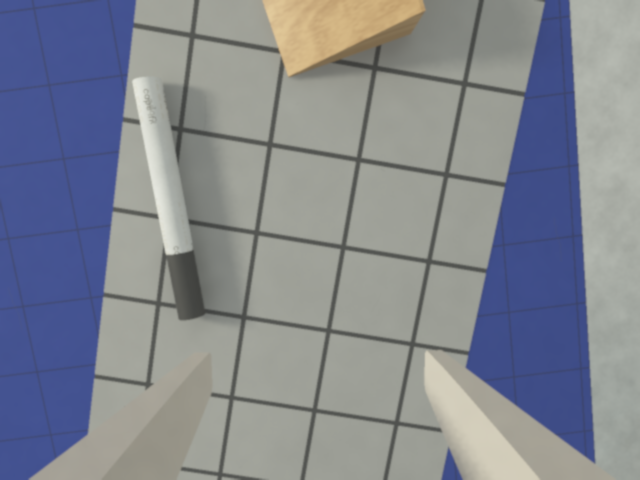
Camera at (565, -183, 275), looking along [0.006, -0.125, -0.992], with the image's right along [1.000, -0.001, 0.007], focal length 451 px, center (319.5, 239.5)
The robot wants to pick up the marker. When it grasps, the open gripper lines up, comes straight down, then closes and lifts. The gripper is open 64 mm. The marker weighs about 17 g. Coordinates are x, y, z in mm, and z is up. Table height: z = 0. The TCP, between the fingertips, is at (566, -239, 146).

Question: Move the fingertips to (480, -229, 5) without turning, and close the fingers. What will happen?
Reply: It's held firmly, and lifts cleanly.

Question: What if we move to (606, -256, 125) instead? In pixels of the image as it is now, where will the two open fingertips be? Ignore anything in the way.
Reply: (341, 393) and (522, 391)

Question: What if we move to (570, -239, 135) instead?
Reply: (233, 356) and (430, 354)

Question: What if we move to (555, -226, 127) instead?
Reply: (192, 313) and (381, 312)

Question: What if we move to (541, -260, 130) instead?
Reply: (152, 412) and (340, 410)

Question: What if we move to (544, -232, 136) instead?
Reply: (149, 339) and (350, 337)

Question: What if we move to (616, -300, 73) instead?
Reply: (357, 430) and (490, 429)

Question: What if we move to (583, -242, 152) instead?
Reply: (266, 391) and (487, 389)

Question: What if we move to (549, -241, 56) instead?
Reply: (220, 300) and (349, 299)
